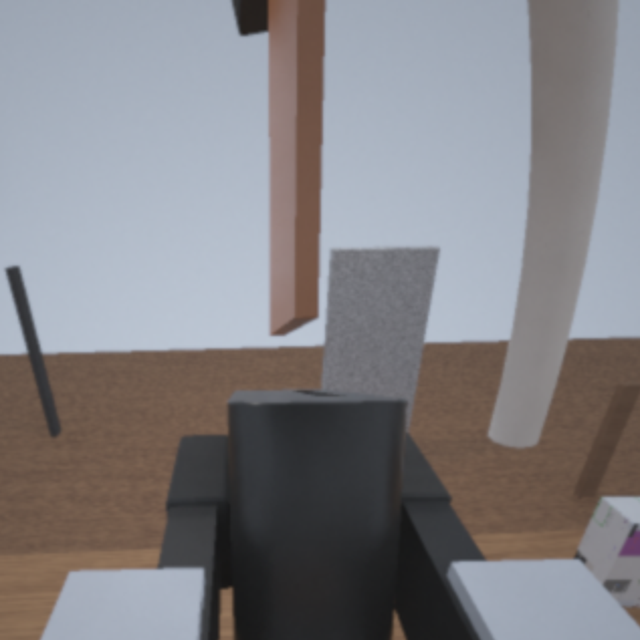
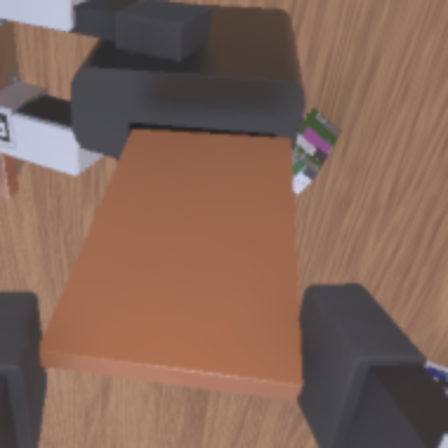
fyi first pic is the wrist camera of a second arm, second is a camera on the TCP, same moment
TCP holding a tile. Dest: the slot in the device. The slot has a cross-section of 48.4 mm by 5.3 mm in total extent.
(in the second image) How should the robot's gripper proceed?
Turn the tile 2° clockwise, as seen from its back end. Shift the tile 3 mm left and 5 mm away from the camera. Then push it straight in.
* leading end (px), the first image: (288, 329)
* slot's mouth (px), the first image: (311, 392)
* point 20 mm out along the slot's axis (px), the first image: (313, 301)
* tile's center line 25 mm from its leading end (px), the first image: (289, 209)
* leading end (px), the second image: (209, 140)
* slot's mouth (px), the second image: (200, 135)
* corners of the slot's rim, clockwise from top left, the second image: (128, 121), (277, 134), (273, 150), (128, 137)
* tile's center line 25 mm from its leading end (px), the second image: (201, 181)
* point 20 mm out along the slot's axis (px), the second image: (196, 164)
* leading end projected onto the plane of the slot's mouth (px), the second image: (211, 121)
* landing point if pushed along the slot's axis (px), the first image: (288, 392)
